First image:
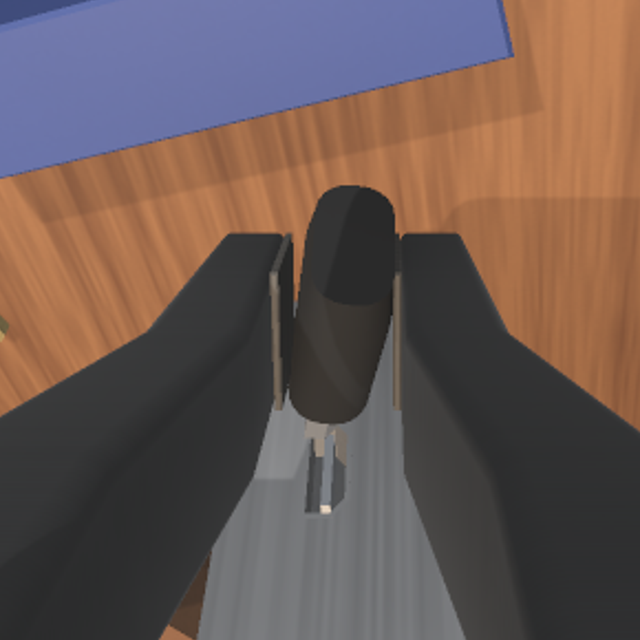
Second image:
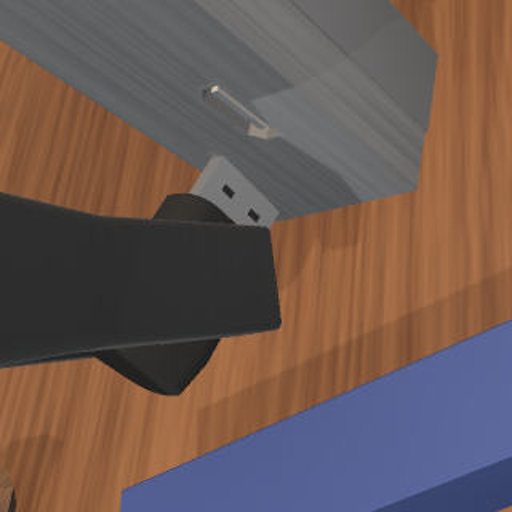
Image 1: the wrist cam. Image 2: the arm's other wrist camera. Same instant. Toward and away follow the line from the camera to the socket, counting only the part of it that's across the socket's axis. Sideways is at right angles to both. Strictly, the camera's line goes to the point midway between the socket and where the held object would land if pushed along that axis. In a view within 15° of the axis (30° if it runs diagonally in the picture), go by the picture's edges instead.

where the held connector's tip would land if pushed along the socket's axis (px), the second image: (257, 128)
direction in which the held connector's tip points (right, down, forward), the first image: [-0.15, 0.63, 0.76]

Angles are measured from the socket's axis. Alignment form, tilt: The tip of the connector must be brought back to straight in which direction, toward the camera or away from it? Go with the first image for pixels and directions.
The tip must be brought back 12° toward the camera.

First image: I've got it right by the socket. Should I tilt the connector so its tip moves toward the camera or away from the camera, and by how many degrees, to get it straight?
Tip toward the camera, 12°
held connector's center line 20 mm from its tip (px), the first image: (339, 315)
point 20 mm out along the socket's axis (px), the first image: (320, 374)
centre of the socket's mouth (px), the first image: (327, 465)

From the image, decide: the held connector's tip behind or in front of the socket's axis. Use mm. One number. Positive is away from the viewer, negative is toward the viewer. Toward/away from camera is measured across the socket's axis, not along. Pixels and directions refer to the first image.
4.2

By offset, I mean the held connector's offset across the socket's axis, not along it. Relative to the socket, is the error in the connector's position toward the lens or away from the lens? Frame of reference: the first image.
Away from the lens
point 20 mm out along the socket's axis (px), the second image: (211, 219)
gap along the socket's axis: 11.3 mm
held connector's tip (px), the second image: (243, 184)
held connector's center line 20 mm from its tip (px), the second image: (183, 284)
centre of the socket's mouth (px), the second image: (238, 114)
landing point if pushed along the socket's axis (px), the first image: (327, 440)

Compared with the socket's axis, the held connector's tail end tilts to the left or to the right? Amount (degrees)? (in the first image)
7° right

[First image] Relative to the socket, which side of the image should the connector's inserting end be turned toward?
Right
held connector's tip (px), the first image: (323, 390)
